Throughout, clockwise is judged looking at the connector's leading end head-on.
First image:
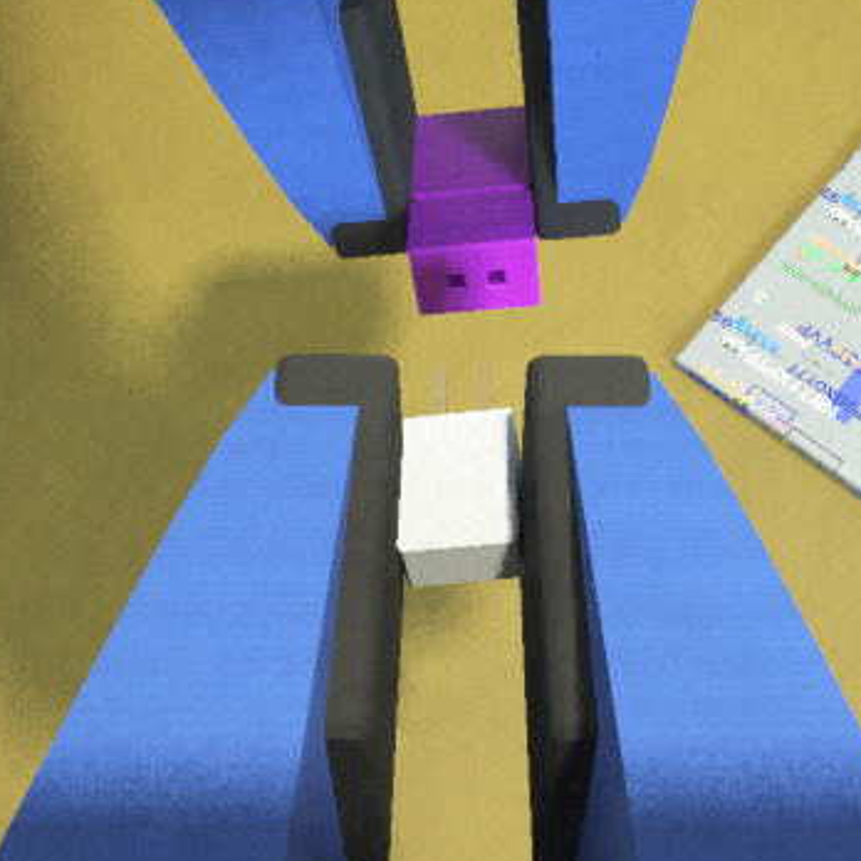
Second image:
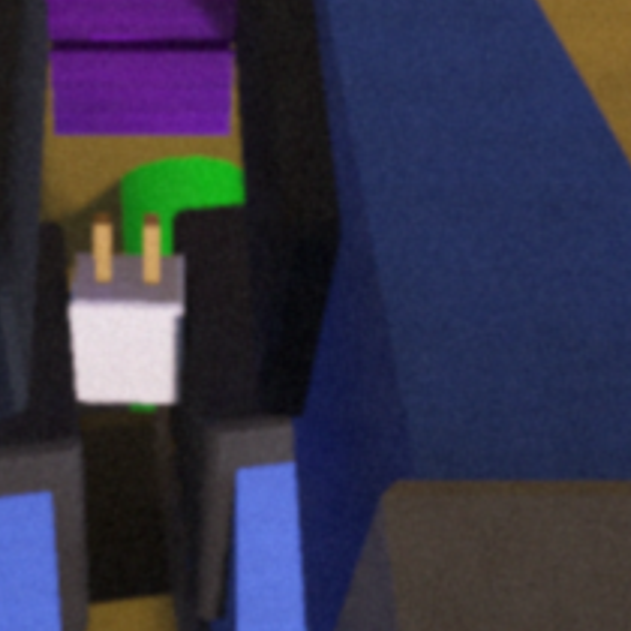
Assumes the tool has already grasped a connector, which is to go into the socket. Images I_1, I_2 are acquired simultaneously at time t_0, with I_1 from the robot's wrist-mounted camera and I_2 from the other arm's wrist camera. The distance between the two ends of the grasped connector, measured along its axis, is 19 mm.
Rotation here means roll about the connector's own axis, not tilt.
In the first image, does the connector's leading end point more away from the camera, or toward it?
Away
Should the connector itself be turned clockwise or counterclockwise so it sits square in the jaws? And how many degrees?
8 deg counterclockwise
